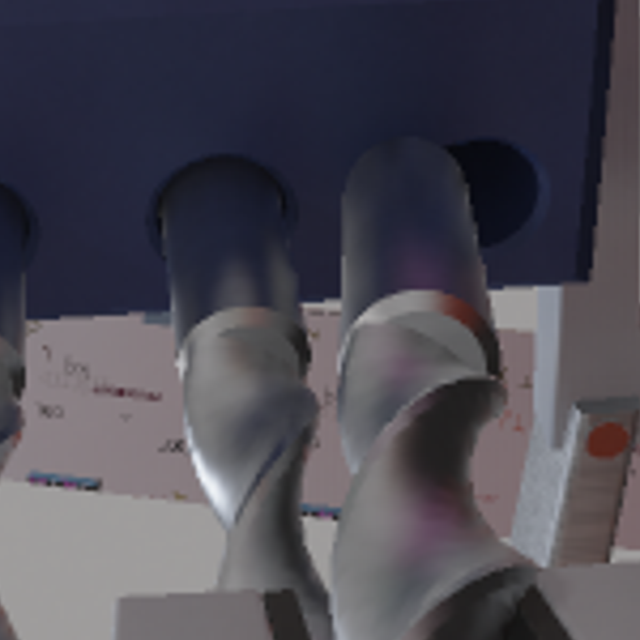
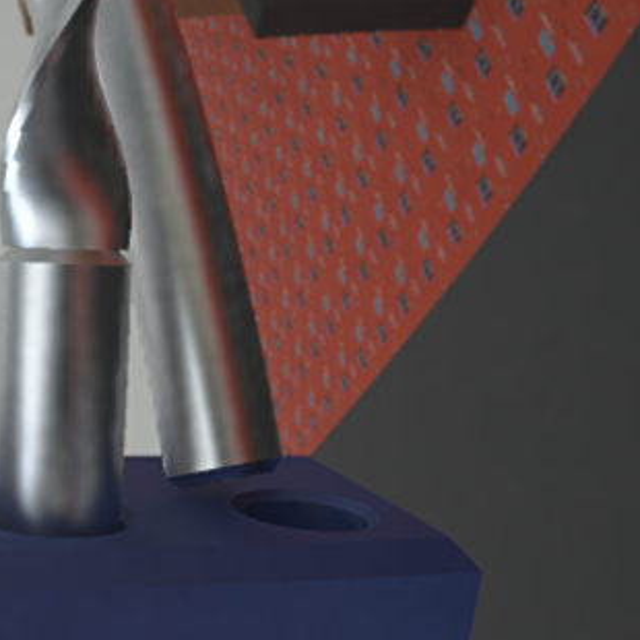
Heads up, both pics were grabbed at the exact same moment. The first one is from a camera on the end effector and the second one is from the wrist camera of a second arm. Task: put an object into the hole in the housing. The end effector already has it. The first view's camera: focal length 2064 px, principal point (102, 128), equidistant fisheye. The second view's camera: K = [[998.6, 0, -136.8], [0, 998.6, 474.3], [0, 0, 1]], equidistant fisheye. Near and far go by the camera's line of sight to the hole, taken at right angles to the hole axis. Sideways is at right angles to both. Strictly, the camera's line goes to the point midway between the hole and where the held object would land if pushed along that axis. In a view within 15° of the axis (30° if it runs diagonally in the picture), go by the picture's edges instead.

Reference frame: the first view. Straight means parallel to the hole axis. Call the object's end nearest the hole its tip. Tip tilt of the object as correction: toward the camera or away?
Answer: As correction, the tip should be tilted 21° toward the camera.
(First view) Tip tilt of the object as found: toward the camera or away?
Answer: As found, the tip is tilted 21° away from the camera.
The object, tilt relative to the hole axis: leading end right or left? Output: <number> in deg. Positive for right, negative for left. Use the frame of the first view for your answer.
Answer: +2
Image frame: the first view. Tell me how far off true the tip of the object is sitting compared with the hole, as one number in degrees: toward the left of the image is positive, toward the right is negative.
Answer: -2°
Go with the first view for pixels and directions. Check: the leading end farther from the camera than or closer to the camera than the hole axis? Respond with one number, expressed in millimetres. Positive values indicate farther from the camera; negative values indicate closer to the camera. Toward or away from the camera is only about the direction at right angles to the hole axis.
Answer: -4.3
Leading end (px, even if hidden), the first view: (405, 194)
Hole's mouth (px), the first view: (477, 201)
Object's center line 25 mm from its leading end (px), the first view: (412, 277)
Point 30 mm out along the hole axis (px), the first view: (552, 424)
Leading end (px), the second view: (226, 480)
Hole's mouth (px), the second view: (305, 508)
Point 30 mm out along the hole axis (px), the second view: (327, 144)
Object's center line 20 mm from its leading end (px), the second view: (181, 251)
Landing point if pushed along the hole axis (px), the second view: (224, 501)
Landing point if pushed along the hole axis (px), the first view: (402, 182)
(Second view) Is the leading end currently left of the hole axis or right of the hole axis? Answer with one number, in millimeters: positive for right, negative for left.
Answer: -7.0
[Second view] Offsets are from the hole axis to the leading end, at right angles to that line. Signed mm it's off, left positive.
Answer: 7.0 mm
